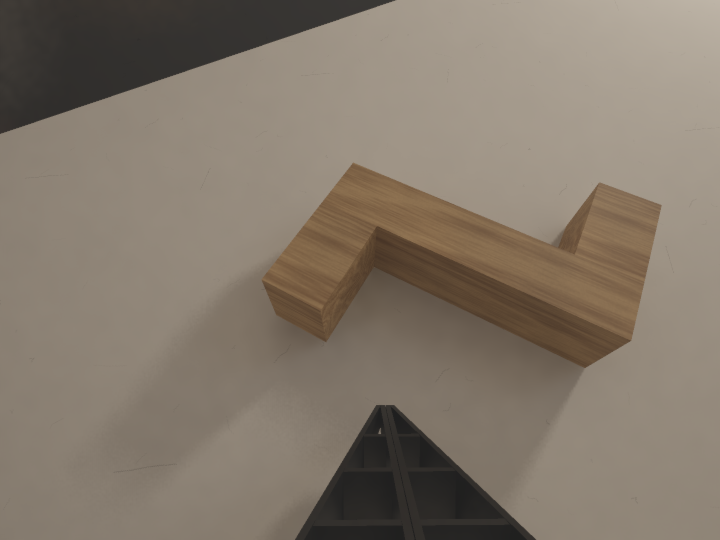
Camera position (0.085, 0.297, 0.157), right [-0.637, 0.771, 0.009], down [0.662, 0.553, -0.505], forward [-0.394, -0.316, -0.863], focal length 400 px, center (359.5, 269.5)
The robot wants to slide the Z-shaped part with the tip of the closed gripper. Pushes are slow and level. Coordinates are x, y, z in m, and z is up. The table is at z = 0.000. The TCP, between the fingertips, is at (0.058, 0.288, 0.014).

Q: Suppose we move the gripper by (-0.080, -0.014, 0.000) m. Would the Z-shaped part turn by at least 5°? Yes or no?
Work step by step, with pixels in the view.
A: The push goes from (385, 415) to (472, 245).
In the view, it goes mostly up.
The center of mass is at (464, 261).
The push's line passes through the center of mass.
Pushing up, through the center of mass, slides it with almost no turn.
Answer: No
